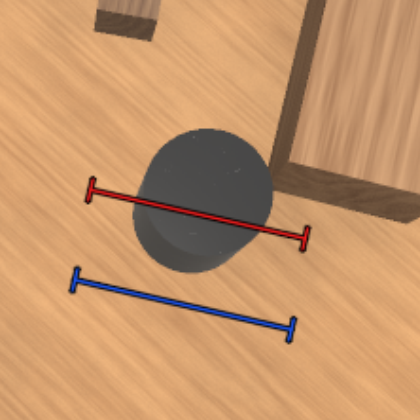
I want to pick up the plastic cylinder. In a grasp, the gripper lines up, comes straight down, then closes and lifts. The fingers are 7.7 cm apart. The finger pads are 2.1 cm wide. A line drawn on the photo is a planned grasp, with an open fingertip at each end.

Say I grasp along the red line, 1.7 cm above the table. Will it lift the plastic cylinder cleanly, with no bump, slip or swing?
Yes
